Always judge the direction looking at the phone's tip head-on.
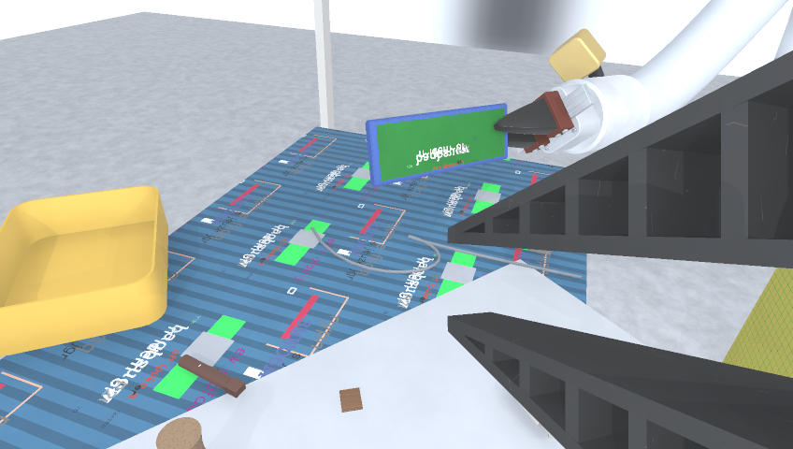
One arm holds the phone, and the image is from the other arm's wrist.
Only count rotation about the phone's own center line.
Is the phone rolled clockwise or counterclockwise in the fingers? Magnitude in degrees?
Clockwise, 31.0°
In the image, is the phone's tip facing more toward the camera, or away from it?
Toward
